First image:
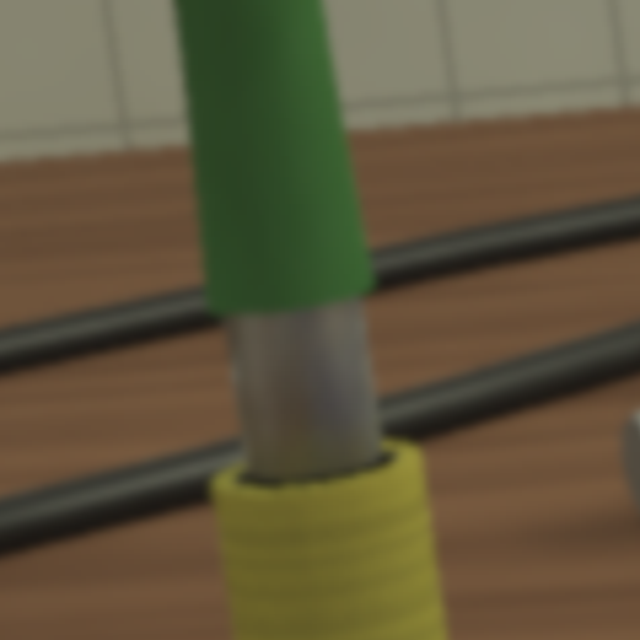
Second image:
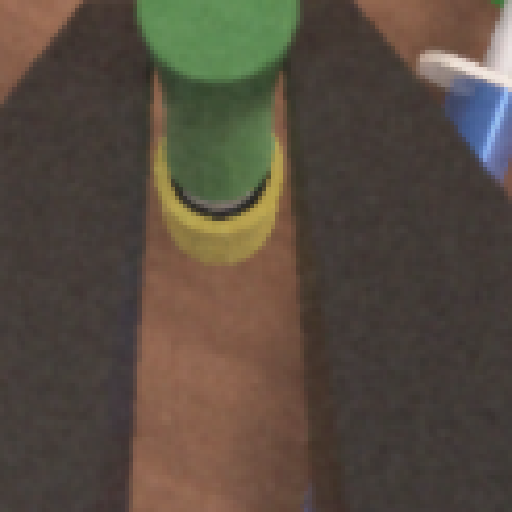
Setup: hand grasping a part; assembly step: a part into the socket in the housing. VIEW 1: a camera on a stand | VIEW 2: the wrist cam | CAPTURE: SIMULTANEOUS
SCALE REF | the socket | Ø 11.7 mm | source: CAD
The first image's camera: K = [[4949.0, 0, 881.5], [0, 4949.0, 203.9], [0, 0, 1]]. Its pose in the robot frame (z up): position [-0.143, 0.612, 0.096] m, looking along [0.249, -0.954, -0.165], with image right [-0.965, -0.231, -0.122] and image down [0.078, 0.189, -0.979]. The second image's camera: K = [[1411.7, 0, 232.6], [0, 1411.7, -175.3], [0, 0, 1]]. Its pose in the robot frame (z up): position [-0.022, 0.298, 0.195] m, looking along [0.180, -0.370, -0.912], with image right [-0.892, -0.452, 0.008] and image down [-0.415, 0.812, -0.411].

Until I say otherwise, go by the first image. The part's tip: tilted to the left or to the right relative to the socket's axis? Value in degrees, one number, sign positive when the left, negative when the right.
0.0
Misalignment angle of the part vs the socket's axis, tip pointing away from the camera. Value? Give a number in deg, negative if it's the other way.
0.0
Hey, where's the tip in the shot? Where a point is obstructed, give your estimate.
(315, 465)
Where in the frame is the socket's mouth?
(316, 467)
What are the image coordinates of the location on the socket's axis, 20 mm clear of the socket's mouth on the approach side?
(278, 208)
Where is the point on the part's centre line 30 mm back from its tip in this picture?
(258, 74)
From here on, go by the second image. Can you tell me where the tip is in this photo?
(218, 167)
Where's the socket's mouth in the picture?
(219, 167)
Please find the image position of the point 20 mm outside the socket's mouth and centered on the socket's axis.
(219, 132)
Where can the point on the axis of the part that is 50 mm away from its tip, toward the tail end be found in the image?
(218, 62)
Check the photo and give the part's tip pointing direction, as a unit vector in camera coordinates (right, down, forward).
[-0.01, 0.41, 0.91]
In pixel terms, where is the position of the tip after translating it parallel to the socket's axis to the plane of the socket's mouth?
(218, 167)
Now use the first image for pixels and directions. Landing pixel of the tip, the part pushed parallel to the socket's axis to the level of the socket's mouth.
(315, 467)
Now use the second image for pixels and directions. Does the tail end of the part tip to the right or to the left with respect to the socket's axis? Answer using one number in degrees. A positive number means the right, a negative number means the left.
0.0
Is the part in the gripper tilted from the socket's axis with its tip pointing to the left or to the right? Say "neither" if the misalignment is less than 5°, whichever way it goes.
neither
